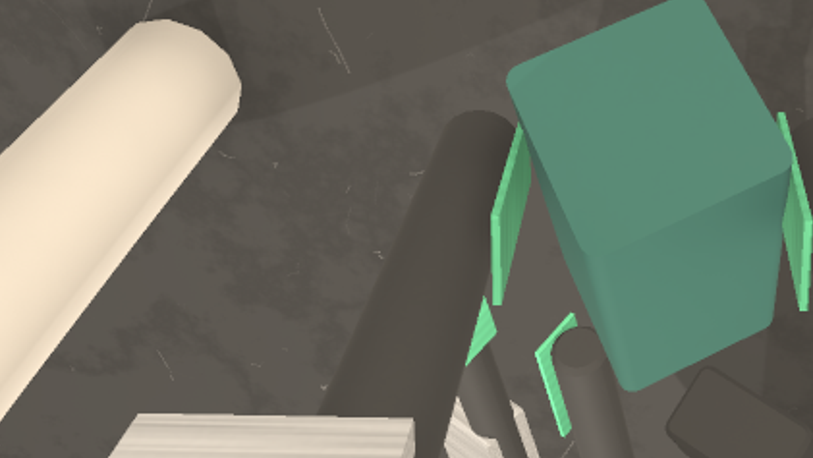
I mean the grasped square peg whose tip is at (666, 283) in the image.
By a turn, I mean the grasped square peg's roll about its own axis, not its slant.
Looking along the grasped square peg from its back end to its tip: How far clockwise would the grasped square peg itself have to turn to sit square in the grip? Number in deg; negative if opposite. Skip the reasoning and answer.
26

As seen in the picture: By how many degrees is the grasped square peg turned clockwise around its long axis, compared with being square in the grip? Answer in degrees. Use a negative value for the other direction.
-26

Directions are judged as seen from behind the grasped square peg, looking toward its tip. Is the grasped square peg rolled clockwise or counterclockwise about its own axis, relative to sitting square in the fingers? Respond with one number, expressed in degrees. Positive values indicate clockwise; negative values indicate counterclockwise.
-26

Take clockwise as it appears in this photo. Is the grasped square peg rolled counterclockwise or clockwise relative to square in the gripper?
Counterclockwise
